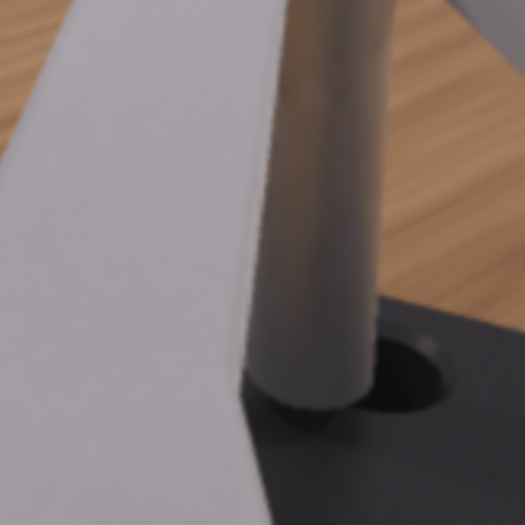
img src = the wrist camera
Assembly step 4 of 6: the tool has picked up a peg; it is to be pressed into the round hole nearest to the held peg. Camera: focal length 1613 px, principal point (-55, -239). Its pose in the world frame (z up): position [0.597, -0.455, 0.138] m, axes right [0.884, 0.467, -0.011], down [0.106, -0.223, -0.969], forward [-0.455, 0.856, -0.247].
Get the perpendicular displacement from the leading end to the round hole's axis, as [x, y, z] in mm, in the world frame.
[4.3, 7.3, 0.0]
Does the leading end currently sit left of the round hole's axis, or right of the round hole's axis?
left
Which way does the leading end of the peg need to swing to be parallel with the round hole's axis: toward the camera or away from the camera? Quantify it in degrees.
0°
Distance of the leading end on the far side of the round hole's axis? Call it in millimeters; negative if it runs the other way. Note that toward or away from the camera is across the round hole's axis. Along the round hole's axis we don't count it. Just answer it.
-6
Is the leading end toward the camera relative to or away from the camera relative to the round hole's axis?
toward
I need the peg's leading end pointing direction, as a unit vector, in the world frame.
[0.00, 0.00, -1.00]
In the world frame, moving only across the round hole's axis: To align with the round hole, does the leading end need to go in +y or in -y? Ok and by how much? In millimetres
+y, 7 mm
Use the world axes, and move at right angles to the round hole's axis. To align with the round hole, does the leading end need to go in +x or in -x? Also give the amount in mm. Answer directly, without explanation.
+x, 4 mm
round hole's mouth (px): (375, 363)
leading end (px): (307, 376)
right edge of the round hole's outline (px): (445, 373)
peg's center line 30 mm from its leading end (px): (324, 61)
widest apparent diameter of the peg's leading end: 110 px
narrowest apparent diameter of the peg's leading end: 63 px
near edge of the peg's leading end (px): (305, 409)
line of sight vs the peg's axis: 55°
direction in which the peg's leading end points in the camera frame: [0.01, 0.97, 0.25]
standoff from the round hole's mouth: 2 mm
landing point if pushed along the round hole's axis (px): (307, 395)
